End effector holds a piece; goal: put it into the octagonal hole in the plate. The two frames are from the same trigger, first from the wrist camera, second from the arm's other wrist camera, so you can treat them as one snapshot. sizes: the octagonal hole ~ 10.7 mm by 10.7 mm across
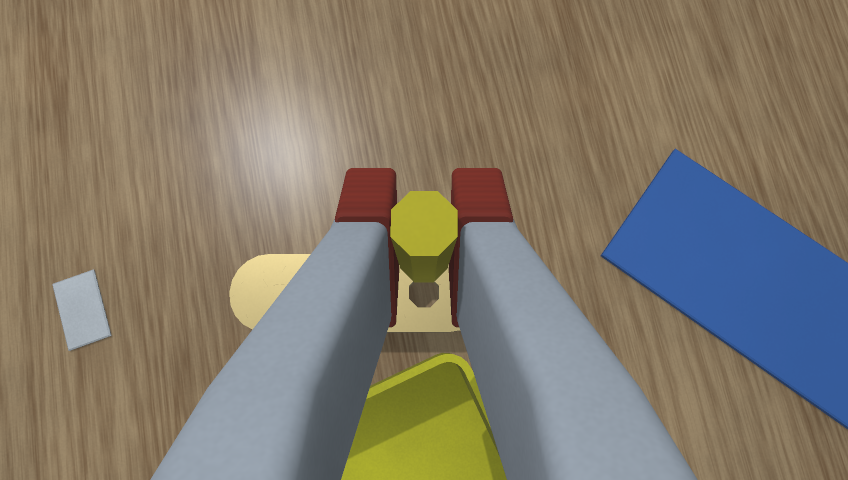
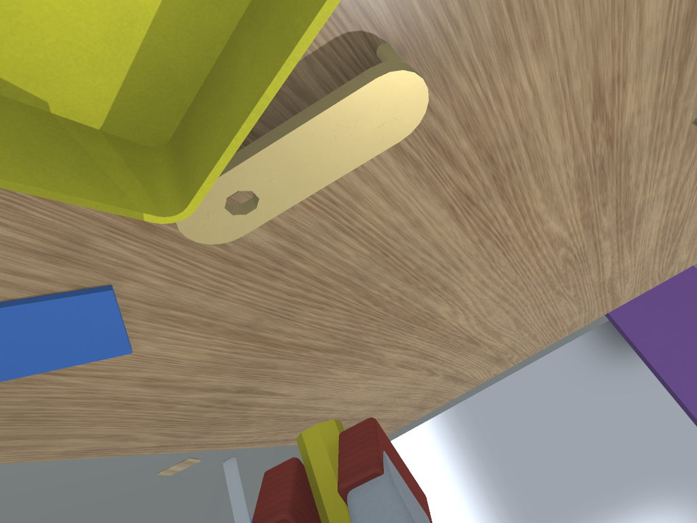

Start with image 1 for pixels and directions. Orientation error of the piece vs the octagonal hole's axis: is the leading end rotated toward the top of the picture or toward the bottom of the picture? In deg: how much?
0°
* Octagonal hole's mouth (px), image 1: (423, 292)
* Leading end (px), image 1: (423, 258)
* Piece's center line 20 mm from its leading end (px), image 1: (424, 242)
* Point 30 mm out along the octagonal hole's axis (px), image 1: (423, 282)
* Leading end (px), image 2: (318, 429)
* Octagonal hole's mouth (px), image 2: (242, 203)
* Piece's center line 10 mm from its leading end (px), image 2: (333, 474)
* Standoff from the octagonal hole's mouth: 7.59 cm
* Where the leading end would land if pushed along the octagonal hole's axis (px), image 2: (241, 203)
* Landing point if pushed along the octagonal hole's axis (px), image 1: (423, 292)
